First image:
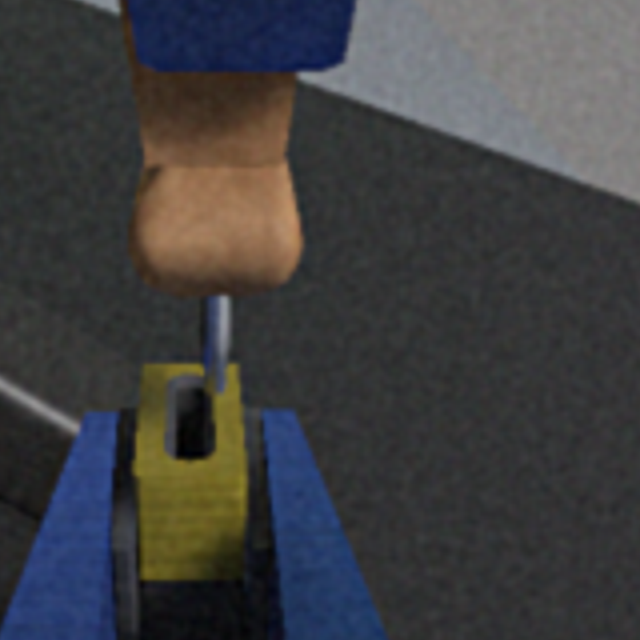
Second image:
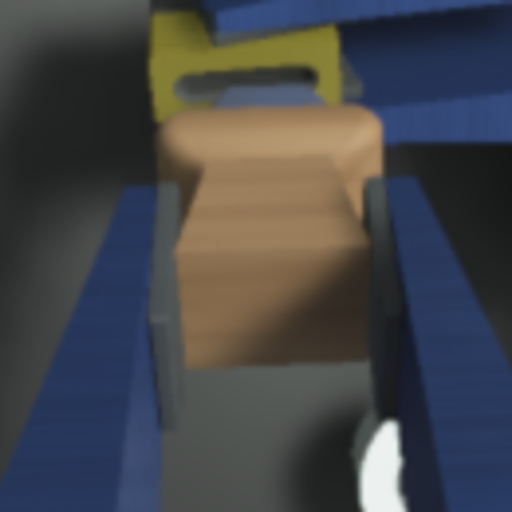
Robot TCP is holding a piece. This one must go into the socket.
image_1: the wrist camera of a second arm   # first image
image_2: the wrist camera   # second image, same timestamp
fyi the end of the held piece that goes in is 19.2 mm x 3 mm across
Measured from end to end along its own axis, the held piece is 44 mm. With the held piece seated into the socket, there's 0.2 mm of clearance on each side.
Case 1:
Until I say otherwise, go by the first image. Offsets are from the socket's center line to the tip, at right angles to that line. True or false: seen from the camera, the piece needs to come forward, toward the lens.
False
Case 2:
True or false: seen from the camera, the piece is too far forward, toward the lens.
True
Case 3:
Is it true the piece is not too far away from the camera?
Yes
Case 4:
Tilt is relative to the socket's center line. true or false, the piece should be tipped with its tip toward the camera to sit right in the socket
false
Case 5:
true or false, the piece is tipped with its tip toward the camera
true
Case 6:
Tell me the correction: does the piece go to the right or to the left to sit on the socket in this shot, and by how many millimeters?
To the left, 2.8 millimeters
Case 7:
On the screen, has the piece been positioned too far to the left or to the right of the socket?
It has been positioned too far to the right.
